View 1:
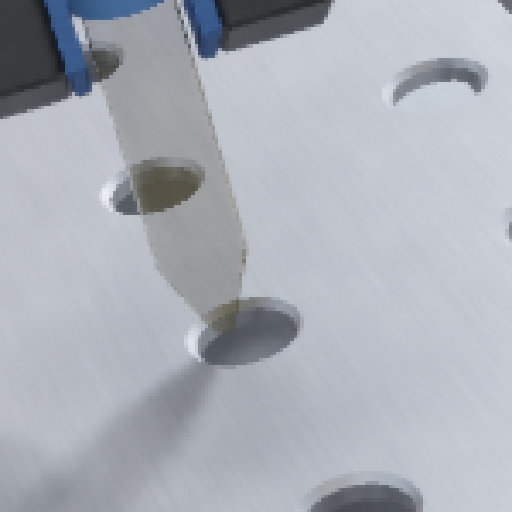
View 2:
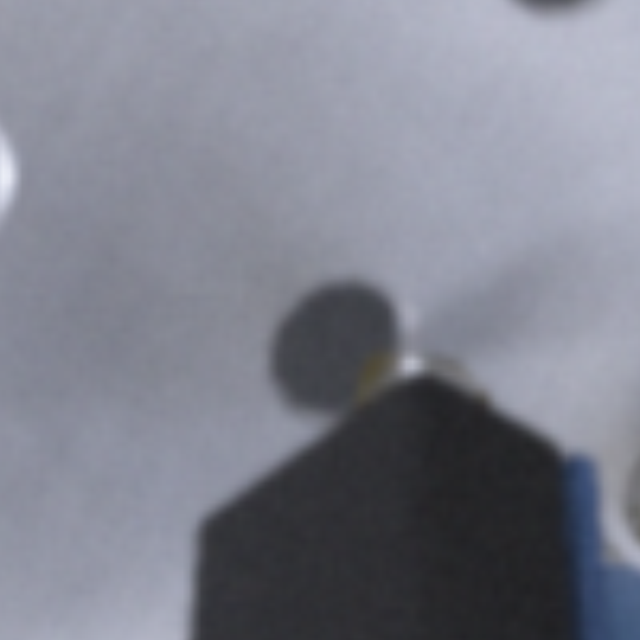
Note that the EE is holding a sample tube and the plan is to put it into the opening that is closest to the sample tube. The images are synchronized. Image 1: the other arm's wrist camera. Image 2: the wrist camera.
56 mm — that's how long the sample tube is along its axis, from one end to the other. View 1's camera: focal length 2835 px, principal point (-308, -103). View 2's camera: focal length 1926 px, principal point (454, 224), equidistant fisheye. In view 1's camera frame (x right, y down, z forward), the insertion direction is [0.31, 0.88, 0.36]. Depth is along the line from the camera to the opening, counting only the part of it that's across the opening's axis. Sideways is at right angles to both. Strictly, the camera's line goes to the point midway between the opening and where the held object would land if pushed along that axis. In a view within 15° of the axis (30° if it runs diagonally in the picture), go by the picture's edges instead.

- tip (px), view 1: (223, 327)
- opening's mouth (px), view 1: (243, 331)
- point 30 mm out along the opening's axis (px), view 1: (177, 105)
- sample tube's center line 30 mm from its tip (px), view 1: (154, 93)
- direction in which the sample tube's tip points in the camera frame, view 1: [0.31, 0.90, 0.31]
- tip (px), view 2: (379, 365)
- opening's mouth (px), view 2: (346, 353)
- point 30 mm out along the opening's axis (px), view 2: (494, 516)
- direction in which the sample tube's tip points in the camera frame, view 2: [-0.34, -0.36, 0.87]
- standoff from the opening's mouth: 1.8 mm
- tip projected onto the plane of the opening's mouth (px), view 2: (372, 357)
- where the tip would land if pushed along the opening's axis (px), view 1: (226, 340)
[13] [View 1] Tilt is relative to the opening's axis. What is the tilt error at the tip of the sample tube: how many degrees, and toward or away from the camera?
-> 4° toward the camera
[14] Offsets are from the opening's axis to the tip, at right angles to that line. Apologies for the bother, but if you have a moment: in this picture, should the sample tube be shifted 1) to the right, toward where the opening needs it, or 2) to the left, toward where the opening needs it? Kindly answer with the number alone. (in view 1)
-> 1
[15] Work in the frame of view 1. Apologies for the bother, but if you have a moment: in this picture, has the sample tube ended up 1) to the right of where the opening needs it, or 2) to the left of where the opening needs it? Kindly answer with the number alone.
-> 2
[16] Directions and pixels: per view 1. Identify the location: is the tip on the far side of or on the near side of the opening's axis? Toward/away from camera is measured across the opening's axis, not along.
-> near side
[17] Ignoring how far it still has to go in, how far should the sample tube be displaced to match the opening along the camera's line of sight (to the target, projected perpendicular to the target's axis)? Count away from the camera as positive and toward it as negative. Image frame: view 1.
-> +0.9 mm
